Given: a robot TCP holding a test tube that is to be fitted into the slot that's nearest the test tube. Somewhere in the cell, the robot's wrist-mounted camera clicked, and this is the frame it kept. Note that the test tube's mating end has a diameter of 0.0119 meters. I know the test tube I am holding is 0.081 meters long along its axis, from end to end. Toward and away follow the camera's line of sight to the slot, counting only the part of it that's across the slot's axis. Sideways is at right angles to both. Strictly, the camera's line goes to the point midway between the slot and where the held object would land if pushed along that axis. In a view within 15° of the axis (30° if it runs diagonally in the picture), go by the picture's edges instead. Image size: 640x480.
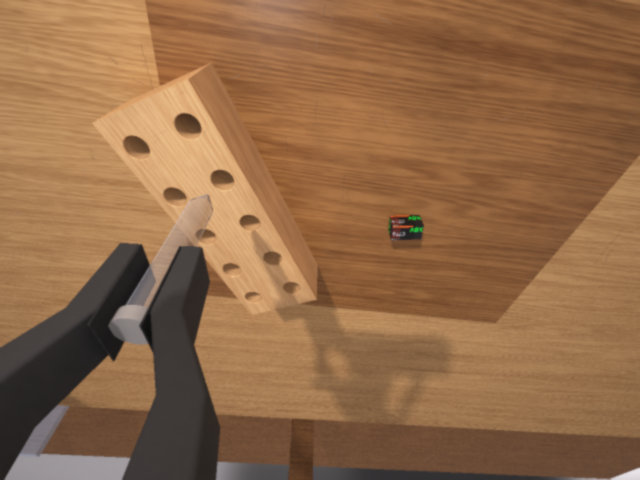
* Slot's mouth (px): (222, 180)
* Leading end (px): (207, 196)
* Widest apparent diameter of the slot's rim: 25 px
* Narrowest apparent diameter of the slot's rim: 19 px
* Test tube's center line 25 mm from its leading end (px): (191, 225)
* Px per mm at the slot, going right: 1.8
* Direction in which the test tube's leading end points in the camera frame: [0.01, -0.64, 0.77]
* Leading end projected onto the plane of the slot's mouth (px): (220, 171)
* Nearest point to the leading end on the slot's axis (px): (209, 206)

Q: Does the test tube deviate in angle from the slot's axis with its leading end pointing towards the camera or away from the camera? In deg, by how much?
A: 0 degrees

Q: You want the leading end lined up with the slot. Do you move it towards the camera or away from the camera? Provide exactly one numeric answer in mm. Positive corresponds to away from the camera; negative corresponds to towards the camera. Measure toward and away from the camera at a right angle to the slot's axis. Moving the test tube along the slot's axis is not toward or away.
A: +5.5

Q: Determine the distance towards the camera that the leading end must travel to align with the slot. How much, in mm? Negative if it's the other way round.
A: -5.5
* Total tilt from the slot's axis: 0 degrees
